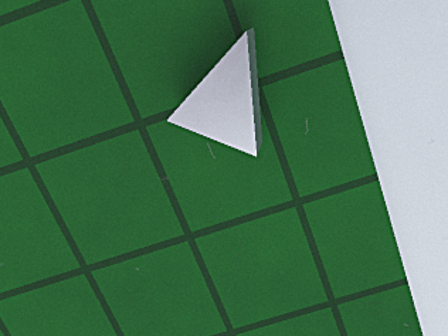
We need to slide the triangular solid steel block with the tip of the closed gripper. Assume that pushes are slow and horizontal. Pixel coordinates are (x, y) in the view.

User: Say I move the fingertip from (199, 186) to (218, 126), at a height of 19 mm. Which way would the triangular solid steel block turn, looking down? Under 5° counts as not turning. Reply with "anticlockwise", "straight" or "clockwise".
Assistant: straight

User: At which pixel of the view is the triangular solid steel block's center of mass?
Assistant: (228, 98)
